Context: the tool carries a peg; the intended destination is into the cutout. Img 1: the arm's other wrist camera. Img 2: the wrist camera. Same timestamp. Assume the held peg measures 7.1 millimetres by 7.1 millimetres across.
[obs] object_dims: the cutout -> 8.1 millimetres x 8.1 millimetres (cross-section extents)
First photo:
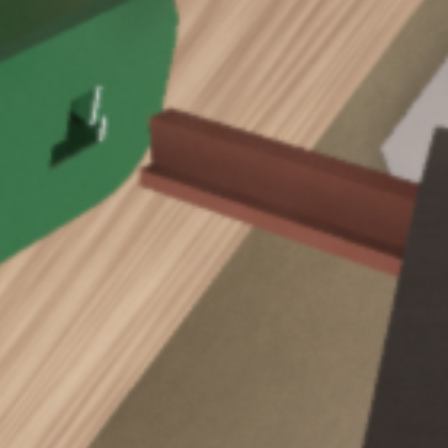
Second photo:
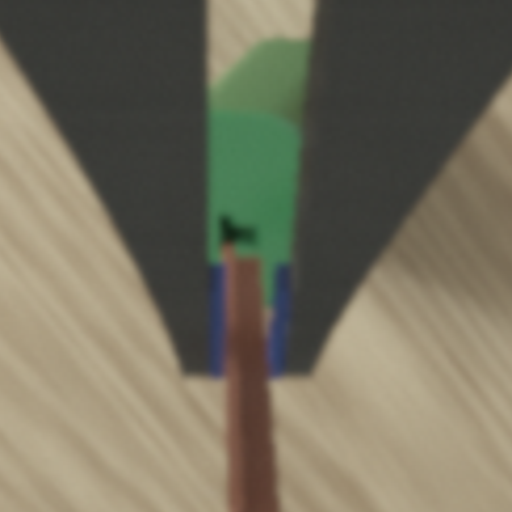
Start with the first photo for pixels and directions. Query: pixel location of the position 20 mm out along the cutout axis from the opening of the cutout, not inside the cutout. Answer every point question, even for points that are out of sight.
x=221, y=221

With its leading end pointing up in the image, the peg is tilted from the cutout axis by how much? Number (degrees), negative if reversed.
-12

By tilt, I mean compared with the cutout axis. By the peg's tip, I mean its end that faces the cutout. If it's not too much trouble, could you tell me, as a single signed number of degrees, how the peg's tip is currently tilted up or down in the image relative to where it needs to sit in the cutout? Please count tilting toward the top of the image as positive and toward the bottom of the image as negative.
-12°

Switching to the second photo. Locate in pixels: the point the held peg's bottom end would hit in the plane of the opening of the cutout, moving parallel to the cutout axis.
x=255, y=241

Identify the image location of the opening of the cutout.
x=238, y=236

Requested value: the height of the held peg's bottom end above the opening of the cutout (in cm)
1.0 cm

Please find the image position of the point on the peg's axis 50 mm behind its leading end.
x=248, y=397

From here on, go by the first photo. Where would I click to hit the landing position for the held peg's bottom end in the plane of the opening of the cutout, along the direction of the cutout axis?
x=90, y=96

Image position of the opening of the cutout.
x=80, y=124

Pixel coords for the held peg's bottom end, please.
x=158, y=142

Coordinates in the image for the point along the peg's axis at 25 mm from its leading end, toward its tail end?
x=359, y=207

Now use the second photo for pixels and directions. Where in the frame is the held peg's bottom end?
x=241, y=261

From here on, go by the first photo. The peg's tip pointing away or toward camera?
away

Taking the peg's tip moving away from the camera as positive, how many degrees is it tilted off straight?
12°

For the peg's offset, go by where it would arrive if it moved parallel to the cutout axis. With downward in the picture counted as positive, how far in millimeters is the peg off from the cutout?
-3 mm

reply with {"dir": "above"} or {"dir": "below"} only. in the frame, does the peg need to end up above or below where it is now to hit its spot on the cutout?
{"dir": "below"}

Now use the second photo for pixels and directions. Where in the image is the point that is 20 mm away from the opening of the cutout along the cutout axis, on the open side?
x=208, y=279

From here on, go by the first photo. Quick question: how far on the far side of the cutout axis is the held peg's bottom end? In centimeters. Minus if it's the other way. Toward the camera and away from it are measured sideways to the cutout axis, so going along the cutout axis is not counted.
-0.2

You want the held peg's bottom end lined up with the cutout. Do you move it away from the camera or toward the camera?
away
